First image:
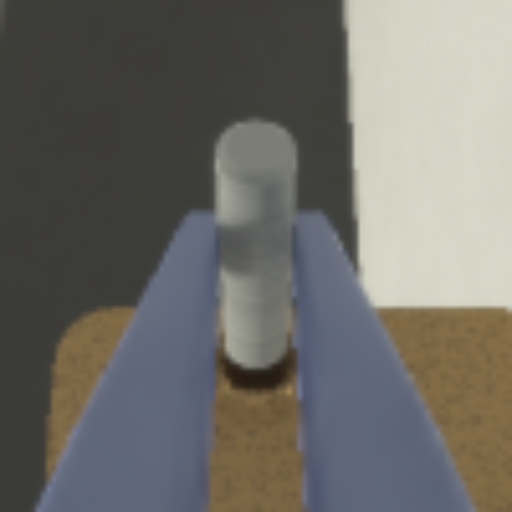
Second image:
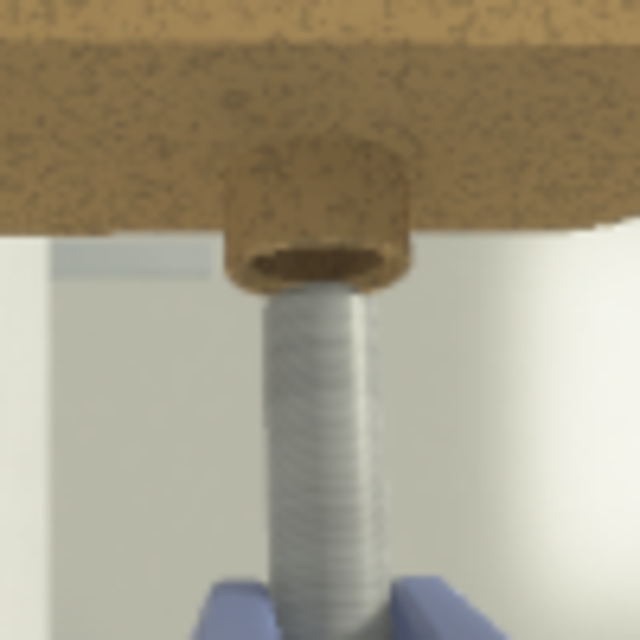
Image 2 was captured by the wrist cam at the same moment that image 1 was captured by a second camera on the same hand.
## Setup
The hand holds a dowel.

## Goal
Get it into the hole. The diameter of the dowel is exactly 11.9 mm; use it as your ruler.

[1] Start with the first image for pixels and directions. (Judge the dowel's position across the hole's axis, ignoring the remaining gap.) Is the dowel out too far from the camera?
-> Yes
